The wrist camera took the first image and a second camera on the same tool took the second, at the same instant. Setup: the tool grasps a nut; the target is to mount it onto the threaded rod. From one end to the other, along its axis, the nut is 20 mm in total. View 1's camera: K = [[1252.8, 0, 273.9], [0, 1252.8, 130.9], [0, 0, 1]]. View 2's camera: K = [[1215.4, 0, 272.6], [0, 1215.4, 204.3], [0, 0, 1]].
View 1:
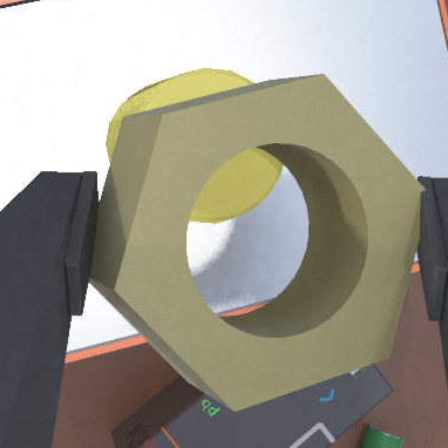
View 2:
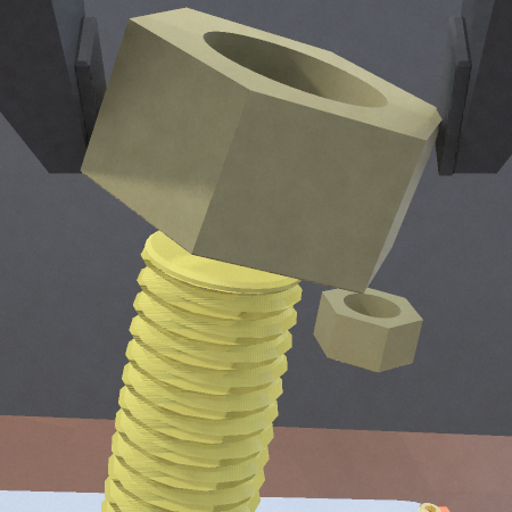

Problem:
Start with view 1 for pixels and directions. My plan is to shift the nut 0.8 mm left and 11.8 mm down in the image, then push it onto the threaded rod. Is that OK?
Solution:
Not yet. That move goes the wrong way. Tilt the nut's tail end 9° left, pivoting on its leading end. Move the nut 0.8 mm left and 11.8 mm up in the image. Then push it straight on.
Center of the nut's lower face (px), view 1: (228, 229)
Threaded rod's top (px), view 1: (212, 145)
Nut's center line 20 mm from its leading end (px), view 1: (278, 240)
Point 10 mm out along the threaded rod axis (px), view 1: (223, 146)
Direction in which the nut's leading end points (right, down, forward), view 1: [-0.36, 0.00, 0.93]
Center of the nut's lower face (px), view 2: (242, 212)
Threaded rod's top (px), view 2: (226, 251)
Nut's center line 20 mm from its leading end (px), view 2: (294, 71)
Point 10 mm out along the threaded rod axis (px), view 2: (237, 185)
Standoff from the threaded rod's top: 10.1 mm
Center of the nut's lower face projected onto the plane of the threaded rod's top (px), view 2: (229, 283)
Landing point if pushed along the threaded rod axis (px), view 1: (217, 224)
